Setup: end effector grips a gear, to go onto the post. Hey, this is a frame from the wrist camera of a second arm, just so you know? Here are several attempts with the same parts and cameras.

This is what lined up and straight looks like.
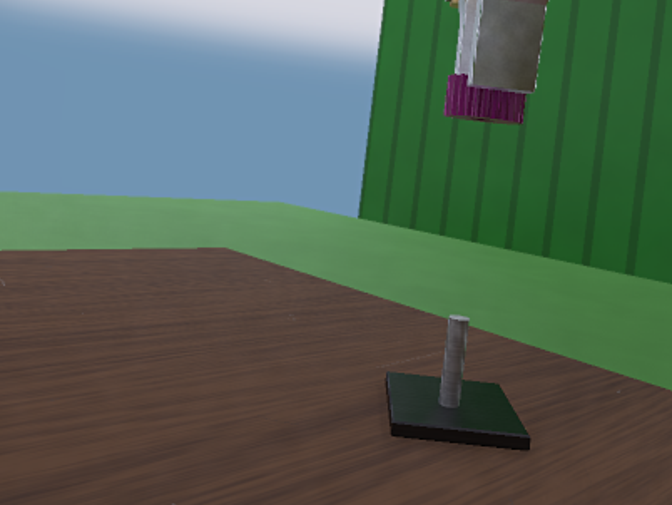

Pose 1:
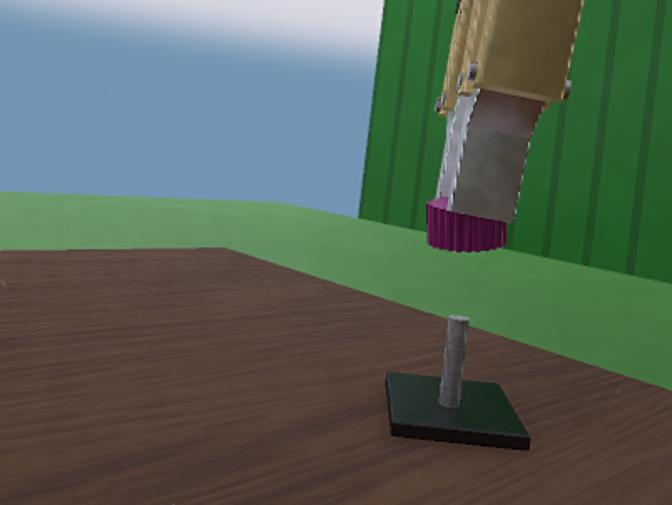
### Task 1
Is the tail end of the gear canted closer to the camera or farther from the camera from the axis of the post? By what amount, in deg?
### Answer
9° closer
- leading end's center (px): (466, 242)

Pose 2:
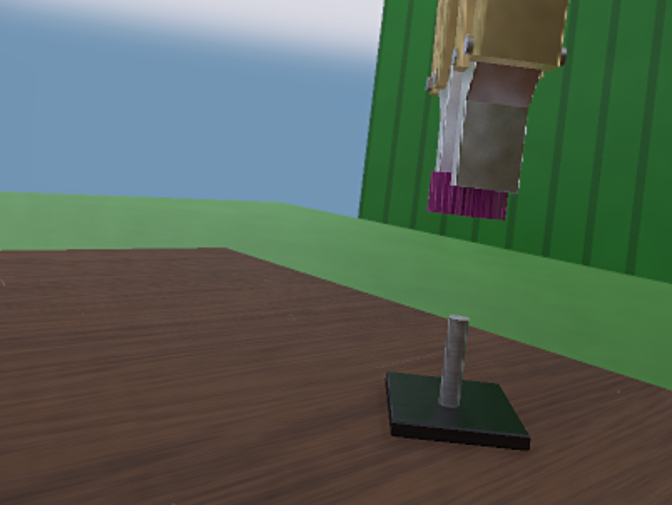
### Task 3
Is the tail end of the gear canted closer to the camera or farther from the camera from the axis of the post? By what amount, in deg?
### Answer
3° farther
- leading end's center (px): (465, 215)

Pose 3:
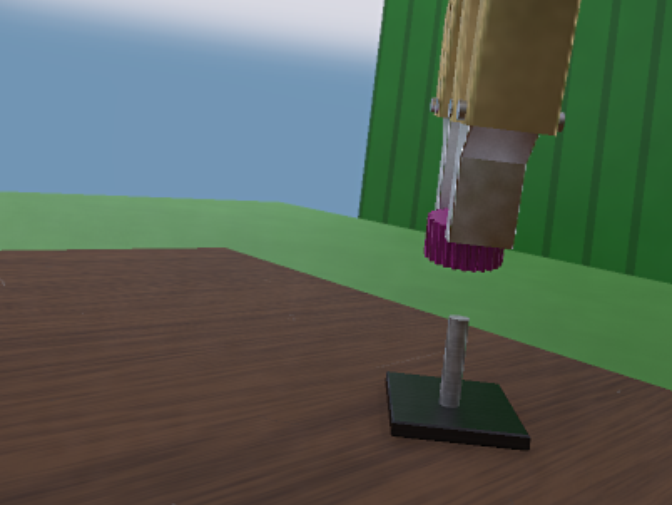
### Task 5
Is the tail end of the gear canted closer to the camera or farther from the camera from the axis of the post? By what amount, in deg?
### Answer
11° closer
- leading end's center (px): (462, 257)
